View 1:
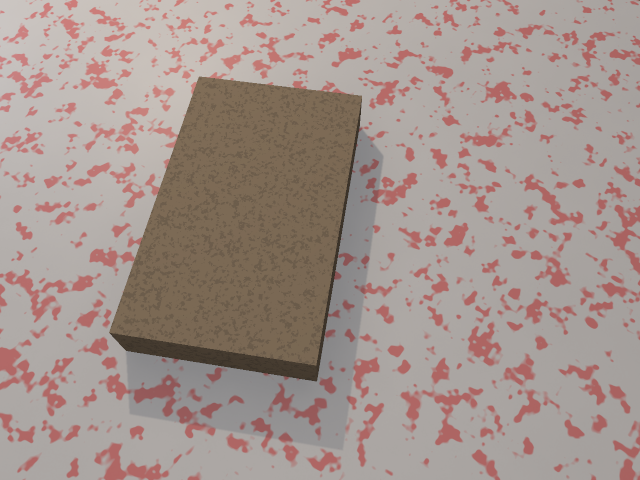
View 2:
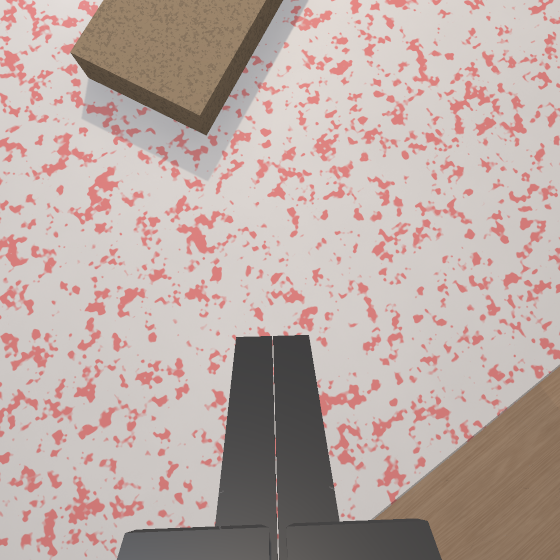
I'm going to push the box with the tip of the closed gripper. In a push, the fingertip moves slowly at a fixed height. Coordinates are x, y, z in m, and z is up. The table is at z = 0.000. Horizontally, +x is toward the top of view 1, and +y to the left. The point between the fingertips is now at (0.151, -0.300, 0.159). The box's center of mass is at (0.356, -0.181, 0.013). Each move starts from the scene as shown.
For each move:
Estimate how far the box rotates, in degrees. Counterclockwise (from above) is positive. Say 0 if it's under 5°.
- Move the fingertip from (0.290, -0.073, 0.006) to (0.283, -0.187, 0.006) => 32
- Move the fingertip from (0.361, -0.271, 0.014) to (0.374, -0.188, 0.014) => 23
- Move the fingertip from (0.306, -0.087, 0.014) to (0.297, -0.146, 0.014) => 17
